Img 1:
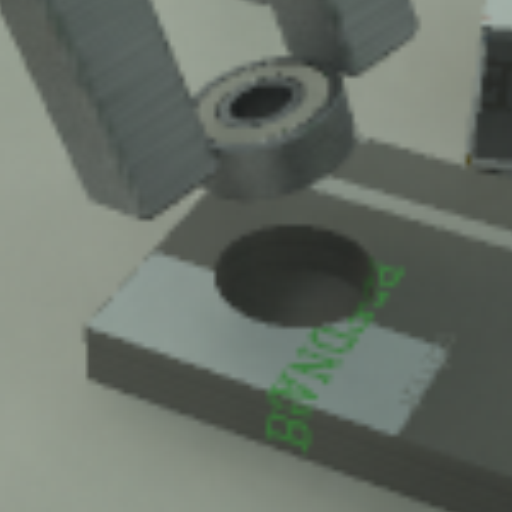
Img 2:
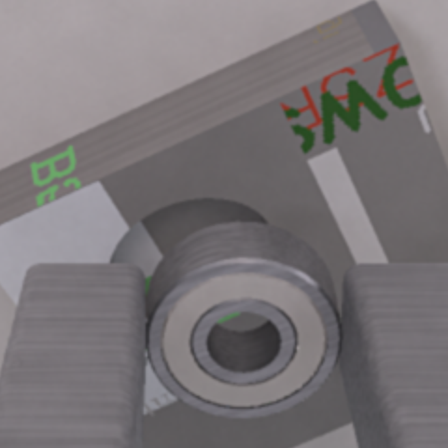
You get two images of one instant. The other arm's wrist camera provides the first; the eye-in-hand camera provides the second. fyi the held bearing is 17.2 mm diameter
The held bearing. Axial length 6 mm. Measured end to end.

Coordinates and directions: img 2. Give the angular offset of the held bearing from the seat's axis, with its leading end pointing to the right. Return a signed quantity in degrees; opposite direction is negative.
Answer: 8.3
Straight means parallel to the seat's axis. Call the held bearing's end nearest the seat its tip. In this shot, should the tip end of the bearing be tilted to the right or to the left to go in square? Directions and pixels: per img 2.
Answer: It should be tilted to the left.
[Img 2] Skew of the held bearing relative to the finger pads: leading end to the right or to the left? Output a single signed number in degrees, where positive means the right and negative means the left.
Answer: 0.0
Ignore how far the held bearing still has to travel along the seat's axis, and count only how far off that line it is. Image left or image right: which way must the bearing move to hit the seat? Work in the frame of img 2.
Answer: Image left
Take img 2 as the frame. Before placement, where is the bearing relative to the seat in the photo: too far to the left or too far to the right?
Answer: It's too far to the right.
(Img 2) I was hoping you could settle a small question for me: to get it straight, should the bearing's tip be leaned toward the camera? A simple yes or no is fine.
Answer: Yes
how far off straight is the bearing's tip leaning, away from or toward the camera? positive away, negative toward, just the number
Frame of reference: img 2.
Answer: +13.8°
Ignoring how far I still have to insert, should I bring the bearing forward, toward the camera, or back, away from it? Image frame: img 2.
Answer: I should bring it back.
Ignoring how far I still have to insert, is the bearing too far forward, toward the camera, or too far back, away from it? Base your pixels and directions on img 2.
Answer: It's too far forward.
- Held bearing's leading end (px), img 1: x=275, y=150
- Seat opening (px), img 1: x=296, y=274
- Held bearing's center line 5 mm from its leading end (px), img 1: x=262, y=110
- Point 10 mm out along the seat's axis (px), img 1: x=300, y=197
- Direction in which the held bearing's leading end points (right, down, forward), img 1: [0.26, 0.73, 0.63]
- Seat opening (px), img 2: x=193, y=262
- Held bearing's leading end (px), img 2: x=240, y=301
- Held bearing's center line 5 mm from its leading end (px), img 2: x=243, y=335
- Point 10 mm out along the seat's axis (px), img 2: x=215, y=337
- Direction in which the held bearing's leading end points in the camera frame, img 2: [0.00, -0.43, 0.90]
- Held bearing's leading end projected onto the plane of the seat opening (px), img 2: x=213, y=215
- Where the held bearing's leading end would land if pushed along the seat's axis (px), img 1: x=272, y=240
